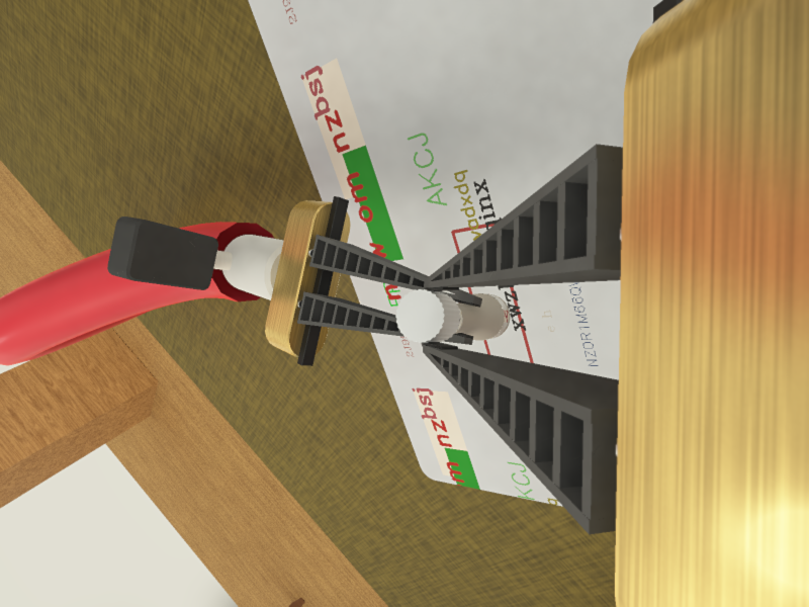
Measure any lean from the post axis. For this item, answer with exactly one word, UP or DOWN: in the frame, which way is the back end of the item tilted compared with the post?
UP
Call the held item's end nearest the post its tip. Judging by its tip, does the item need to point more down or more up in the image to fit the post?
up
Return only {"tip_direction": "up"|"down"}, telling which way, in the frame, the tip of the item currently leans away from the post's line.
{"tip_direction": "down"}
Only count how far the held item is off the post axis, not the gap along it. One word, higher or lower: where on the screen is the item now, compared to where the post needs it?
higher
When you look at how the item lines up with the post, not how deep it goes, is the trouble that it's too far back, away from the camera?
No
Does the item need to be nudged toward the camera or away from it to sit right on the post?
Away from it
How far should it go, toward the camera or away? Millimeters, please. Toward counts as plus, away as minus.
-2.2 mm
